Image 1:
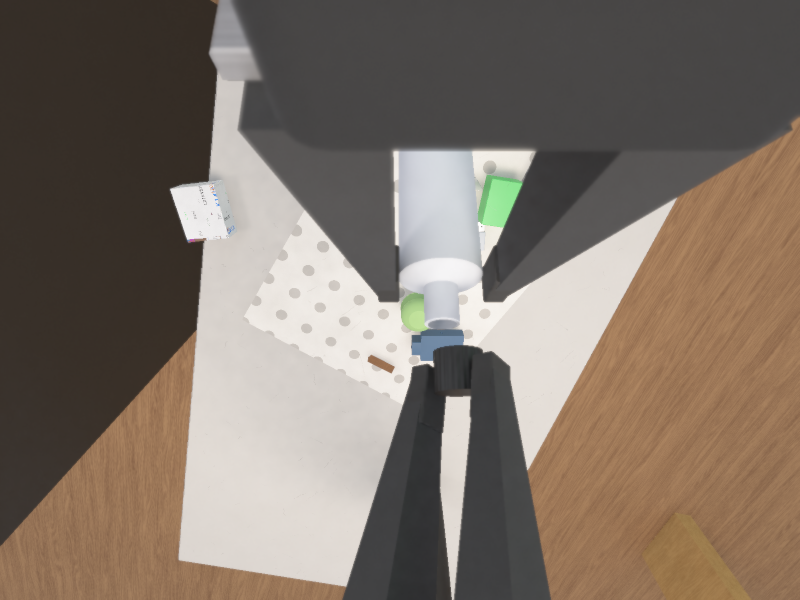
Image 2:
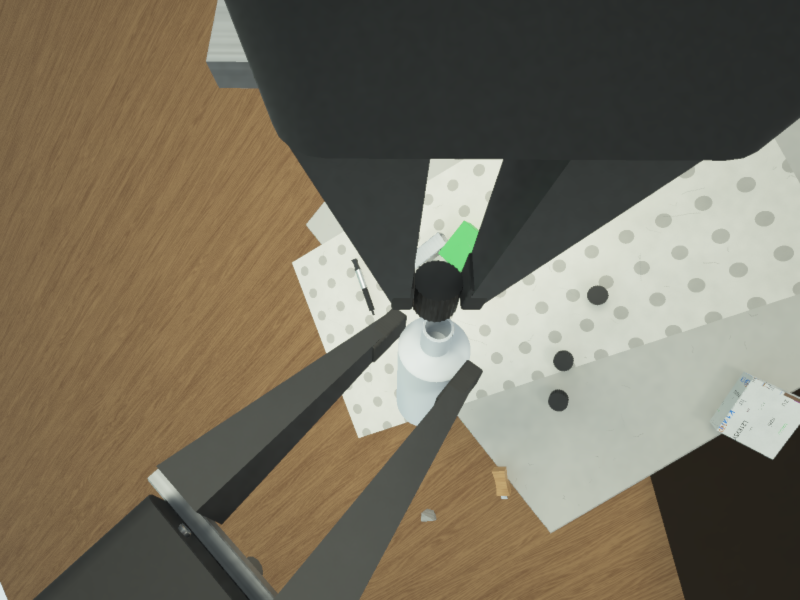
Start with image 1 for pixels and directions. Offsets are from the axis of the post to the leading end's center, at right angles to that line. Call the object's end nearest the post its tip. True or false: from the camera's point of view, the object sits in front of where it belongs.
False
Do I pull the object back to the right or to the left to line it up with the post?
left
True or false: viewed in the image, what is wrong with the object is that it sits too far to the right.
True
